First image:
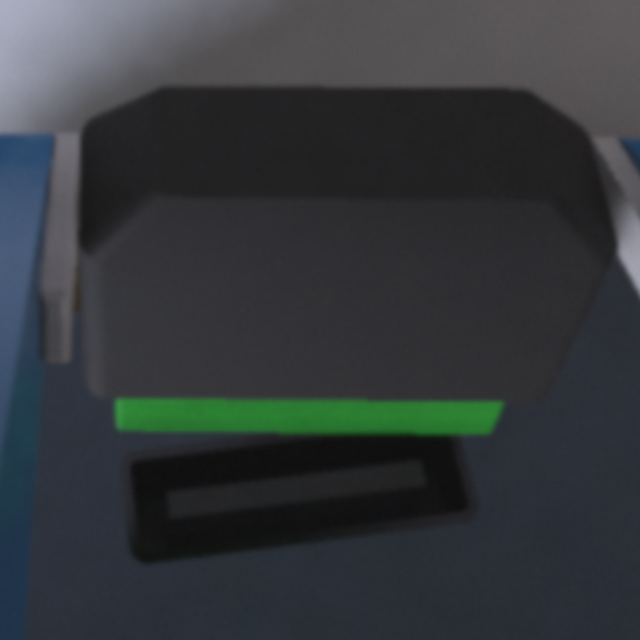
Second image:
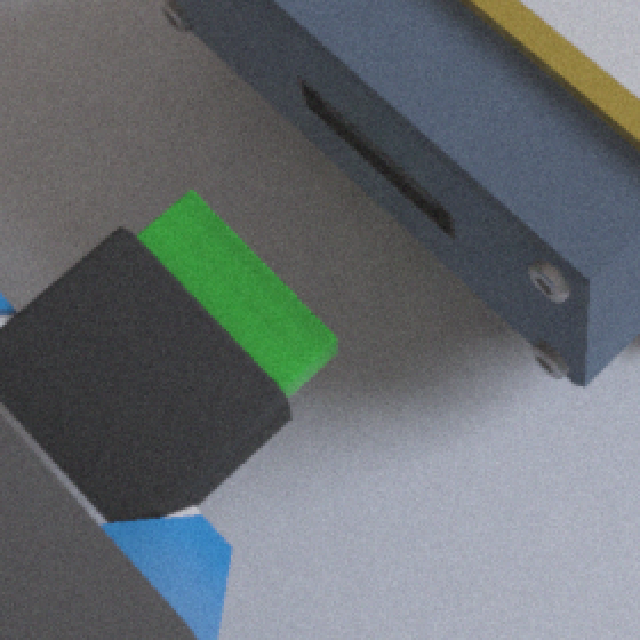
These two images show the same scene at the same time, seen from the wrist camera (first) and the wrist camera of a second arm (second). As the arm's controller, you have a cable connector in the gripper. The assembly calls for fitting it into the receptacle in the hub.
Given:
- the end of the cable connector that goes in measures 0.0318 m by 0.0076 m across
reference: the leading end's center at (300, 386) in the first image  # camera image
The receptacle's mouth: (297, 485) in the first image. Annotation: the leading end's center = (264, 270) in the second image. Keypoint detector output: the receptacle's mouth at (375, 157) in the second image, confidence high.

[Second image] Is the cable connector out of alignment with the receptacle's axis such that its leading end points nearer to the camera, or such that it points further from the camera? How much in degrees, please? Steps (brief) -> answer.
If it were straight, the cable connector would be seen about 80° from end-on
It's seen about 80° from end-on
Its tail end leans 80 - 80 = 0°
Answer: 0°

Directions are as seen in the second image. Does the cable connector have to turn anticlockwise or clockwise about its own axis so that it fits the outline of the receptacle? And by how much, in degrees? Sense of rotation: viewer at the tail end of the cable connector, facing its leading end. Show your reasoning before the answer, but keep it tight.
Across its leading end, its midline runs from (193, 196) to (338, 345)
Matched to the receptacle, that would run from (195, 202) to (337, 341)
So it's rolled about 7° clockwise
Answer: 7° anticlockwise

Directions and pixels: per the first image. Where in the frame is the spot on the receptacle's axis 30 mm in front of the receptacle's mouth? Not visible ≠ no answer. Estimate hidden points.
(327, 355)

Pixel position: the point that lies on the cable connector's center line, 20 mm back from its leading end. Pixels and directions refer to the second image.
(160, 361)

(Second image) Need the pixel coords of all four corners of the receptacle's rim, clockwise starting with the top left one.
(300, 79), (448, 213), (451, 236), (307, 105)

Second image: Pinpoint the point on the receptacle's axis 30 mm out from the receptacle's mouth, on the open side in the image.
(227, 288)

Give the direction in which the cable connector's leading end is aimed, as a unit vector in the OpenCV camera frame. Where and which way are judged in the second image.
[0.71, -0.63, 0.31]

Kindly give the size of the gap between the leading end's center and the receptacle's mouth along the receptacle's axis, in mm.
24.2

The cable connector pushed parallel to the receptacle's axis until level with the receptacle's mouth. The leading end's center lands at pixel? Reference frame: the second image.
(383, 164)

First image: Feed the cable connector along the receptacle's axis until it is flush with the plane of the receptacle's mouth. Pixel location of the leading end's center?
(279, 487)

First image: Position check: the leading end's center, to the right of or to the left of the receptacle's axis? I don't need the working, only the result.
left

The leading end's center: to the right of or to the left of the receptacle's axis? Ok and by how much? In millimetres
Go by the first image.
1.6 mm left
